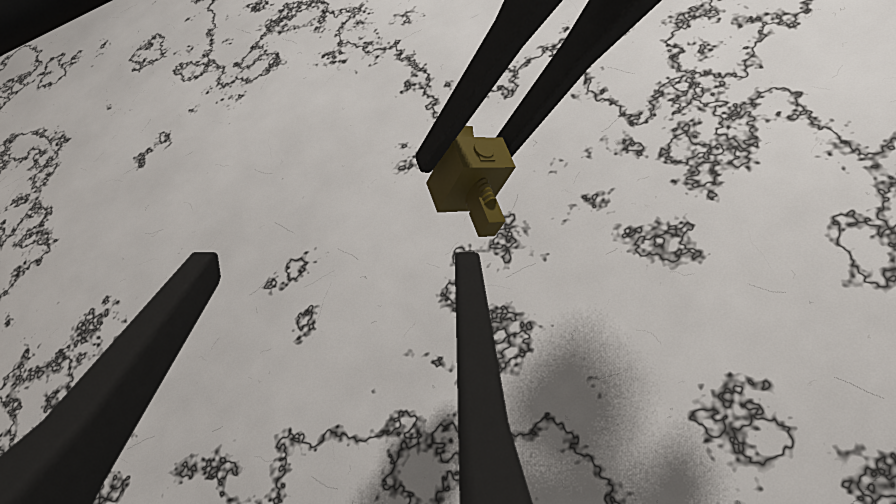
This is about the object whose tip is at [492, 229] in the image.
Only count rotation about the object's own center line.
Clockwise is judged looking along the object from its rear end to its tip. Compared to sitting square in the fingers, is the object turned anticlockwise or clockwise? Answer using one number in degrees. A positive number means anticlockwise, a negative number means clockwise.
-9.4
